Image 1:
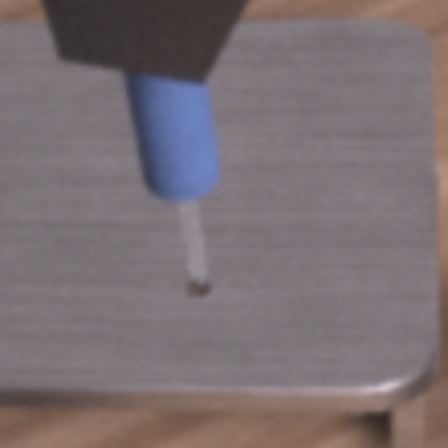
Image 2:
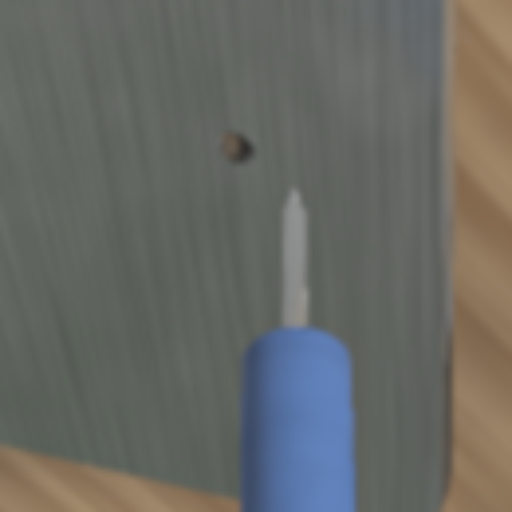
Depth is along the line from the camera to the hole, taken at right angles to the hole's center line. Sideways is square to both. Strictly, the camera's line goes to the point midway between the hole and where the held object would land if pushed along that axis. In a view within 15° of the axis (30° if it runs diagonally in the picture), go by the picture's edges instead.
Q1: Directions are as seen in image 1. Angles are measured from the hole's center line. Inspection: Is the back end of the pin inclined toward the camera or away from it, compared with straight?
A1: The back end is inclined 19° toward the camera.

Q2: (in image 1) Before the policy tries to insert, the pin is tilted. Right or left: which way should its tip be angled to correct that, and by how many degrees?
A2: Left, 4 degrees

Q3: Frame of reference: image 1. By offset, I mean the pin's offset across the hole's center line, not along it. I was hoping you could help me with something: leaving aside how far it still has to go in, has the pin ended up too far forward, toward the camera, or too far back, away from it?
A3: forward
